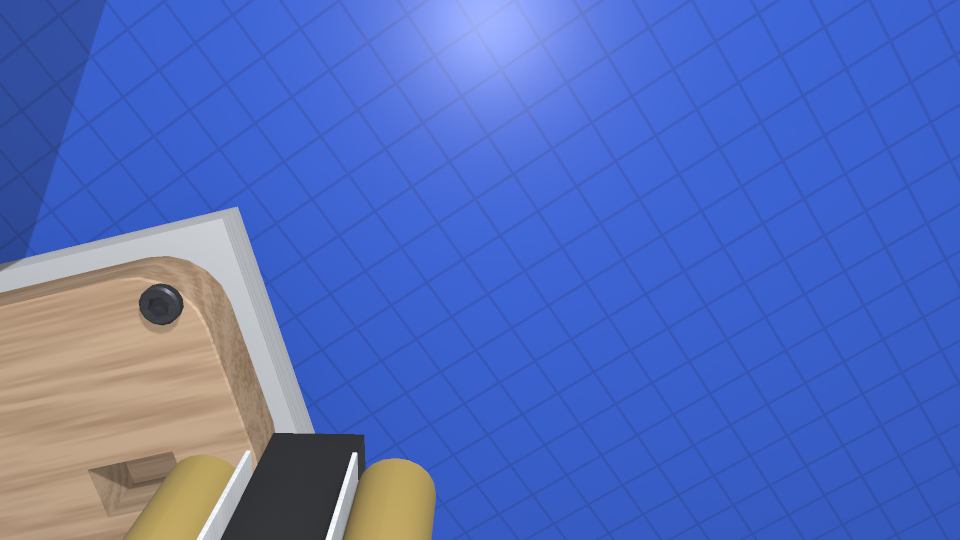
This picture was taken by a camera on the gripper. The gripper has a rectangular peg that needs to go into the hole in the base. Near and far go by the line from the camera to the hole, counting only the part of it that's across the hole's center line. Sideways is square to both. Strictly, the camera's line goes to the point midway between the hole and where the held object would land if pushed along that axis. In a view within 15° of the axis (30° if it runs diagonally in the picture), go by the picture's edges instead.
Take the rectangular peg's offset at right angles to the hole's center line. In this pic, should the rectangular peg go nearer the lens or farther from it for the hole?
Farther
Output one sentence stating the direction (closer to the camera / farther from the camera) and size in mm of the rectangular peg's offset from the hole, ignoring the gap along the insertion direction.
The rectangular peg is 21.2 mm closer to the camera.
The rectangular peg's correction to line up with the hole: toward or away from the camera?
Away
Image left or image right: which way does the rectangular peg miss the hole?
Image right
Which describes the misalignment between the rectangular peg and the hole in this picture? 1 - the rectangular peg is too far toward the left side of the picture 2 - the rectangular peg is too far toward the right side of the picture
2
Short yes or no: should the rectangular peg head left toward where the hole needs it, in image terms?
Yes
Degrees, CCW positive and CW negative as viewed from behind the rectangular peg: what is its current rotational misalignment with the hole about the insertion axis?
-14.6°
